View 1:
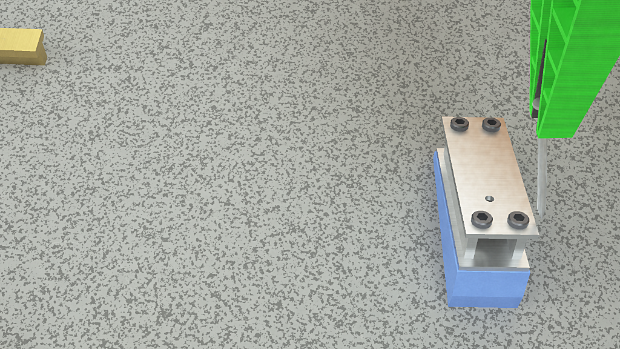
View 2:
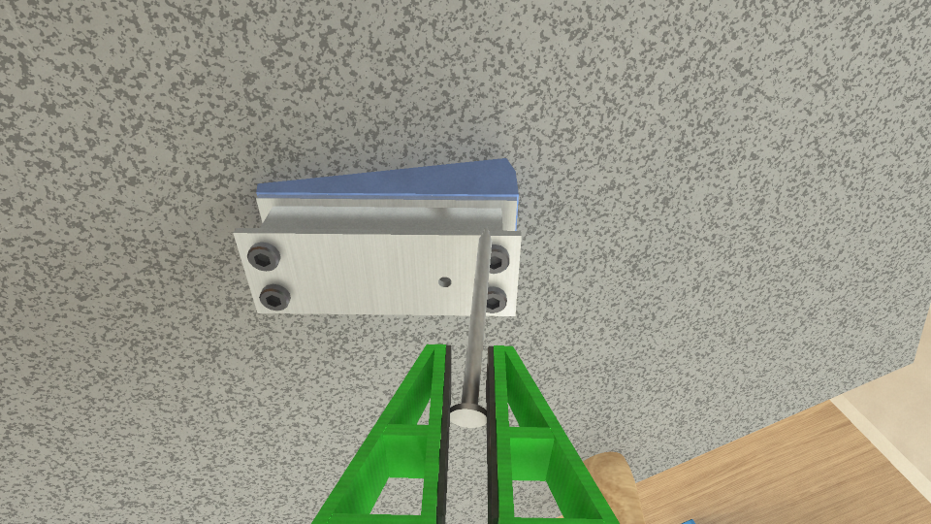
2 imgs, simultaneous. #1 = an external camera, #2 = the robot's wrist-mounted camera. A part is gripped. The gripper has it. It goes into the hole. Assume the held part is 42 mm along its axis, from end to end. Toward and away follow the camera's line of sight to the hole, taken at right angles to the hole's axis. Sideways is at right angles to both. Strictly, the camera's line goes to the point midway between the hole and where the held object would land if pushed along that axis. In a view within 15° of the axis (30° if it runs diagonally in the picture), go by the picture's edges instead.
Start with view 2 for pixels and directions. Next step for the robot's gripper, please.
Swing the part's tail end 4° right and 10° towards the camera, pivoting on its tip. Shift the part 8.5 mm left and 14.8 mm away from the camera. Then guide it straight in.
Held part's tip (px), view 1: (541, 218)
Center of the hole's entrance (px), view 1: (489, 198)
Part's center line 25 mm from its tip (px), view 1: (542, 152)
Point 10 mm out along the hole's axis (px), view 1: (495, 174)
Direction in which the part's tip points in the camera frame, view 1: [0.15, 0.80, 0.58]
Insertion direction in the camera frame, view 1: [-0.03, 0.76, 0.65]
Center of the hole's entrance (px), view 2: (444, 282)
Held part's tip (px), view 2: (486, 227)
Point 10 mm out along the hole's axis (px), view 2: (442, 312)
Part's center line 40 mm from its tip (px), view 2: (469, 404)
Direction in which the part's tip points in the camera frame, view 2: [0.09, -0.72, 0.68]
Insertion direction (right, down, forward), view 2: [0.02, -0.59, 0.80]
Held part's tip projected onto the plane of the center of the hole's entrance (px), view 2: (486, 226)
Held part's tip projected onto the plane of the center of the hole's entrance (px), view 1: (541, 218)
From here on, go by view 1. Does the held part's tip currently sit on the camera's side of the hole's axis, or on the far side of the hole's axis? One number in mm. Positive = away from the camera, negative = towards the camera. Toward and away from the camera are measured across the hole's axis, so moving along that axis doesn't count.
-3.2
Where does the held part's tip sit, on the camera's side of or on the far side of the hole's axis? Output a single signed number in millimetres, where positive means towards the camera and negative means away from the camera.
3.2
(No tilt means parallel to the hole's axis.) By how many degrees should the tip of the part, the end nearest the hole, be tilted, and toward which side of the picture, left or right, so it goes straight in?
11° to the left
